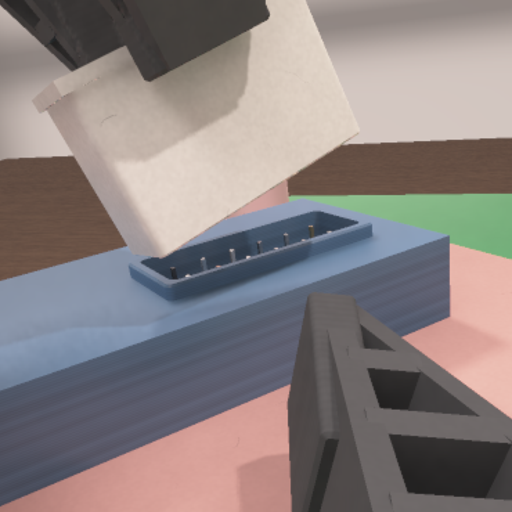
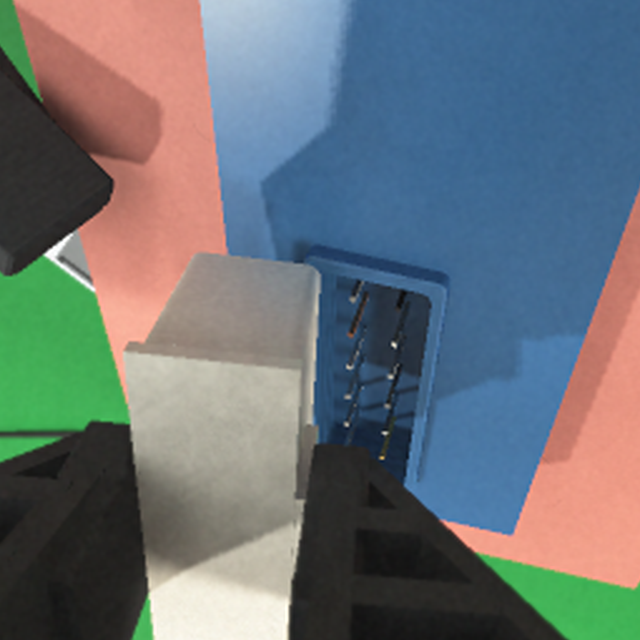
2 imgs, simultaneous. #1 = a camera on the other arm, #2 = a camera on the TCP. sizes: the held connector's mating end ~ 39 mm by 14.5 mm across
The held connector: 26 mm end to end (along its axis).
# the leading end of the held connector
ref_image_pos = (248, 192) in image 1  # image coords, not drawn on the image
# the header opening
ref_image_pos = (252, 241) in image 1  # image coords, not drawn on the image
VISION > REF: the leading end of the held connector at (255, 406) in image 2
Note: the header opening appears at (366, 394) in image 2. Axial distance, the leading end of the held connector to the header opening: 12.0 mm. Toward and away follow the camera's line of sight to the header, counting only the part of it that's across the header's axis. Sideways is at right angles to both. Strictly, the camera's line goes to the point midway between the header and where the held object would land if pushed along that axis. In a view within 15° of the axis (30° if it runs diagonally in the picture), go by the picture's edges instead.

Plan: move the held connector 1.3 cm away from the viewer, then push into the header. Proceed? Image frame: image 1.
Not yet. Tilt the held connector's rear end 19° to the right, pivoting on its leading end. Then make that move, and guide it straight in.
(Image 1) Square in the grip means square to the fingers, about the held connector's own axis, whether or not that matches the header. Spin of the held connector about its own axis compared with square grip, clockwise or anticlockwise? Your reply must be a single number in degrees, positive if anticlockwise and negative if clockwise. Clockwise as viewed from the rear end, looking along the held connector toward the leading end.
0
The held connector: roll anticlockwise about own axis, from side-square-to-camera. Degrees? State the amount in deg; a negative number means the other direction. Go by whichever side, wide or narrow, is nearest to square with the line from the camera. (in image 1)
25
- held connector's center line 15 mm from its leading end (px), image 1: (202, 102)
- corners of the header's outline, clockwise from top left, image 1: (137, 261), (316, 210), (362, 222), (172, 281)
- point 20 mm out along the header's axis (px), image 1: (237, 128)
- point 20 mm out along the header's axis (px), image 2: (328, 504)
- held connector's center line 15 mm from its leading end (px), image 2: (236, 475)
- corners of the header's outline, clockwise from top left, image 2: (316, 270), (433, 295), (404, 488), (316, 468)
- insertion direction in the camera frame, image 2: [0.20, -0.78, 0.59]
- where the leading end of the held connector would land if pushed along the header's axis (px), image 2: (284, 344)
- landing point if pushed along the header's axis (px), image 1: (257, 264)
